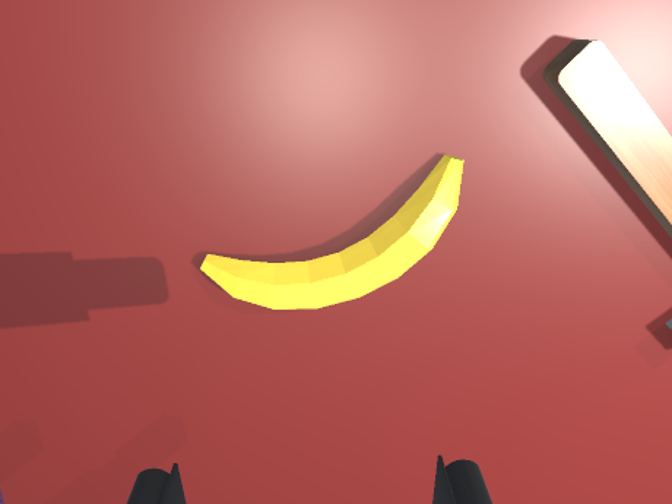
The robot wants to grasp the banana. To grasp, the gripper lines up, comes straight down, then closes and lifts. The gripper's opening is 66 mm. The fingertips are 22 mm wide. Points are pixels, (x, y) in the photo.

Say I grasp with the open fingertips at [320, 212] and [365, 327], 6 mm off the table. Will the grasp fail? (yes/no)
no
